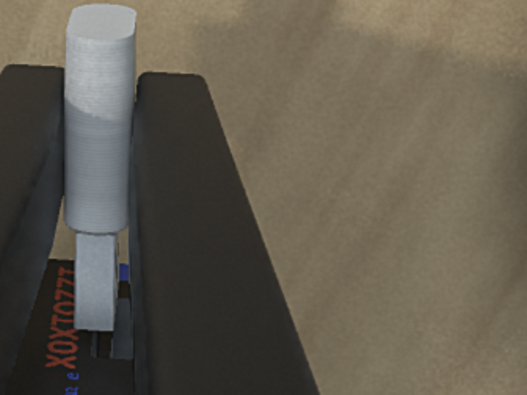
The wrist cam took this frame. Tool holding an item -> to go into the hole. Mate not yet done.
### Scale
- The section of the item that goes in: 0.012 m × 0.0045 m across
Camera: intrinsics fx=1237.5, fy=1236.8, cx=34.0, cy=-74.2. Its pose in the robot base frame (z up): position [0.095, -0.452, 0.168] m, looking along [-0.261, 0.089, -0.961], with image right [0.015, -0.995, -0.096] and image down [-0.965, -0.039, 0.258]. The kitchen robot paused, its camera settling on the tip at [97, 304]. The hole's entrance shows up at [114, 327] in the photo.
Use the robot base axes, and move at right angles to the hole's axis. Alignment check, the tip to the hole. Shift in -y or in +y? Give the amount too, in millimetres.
-y, 2 mm
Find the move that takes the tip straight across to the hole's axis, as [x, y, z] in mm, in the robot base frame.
[0.0, -2.1, -1.1]
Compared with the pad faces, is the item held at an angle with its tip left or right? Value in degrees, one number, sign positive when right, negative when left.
1
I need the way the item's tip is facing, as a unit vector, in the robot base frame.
[-1.00, -0.01, 0.05]
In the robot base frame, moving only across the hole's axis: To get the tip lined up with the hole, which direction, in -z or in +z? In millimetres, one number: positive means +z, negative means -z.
-1
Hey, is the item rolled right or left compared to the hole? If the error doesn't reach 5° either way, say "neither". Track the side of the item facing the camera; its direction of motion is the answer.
neither
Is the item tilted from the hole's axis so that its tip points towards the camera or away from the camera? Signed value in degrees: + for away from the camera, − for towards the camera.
-3
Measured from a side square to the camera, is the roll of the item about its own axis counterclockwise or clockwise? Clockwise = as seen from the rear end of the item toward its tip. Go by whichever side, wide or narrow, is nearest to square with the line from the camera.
clockwise
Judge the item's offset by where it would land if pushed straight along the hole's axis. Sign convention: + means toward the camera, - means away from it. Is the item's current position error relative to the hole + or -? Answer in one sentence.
The error is +.
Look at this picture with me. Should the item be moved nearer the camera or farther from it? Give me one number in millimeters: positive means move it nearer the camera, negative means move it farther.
-1 mm
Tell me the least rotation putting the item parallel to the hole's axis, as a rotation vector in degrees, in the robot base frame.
[0, -3, -1]
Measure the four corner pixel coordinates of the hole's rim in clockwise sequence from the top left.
[95, 296], [136, 299], [134, 359], [90, 356]
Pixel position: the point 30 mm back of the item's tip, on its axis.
[101, 58]
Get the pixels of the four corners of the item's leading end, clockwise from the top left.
[81, 278], [119, 281], [113, 333], [73, 330]
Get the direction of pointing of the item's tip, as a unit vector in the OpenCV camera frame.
[-0.01, 0.98, 0.21]
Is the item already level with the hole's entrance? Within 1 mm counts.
no
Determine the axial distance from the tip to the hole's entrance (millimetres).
3 mm
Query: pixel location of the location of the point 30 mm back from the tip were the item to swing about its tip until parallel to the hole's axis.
[104, 63]
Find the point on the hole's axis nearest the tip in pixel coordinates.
[115, 300]
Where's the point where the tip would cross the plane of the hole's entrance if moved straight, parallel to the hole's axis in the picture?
[96, 331]
